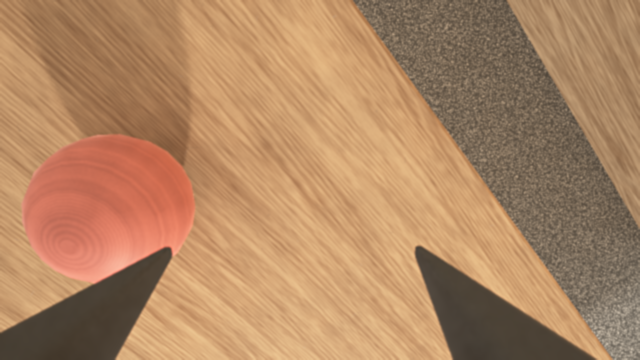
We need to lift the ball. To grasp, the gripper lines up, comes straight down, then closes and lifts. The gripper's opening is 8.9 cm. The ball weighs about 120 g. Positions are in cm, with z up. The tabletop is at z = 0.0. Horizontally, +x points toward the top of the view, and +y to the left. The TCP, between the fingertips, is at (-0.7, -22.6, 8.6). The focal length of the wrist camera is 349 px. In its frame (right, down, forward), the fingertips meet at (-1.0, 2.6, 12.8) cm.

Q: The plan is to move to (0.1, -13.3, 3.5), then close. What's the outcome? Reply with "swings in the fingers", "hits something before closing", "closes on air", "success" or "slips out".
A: success

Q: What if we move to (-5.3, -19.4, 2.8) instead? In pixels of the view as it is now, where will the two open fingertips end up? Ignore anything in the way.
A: (169, 264) and (325, 264)

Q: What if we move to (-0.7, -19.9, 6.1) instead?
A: (135, 218) and (339, 218)
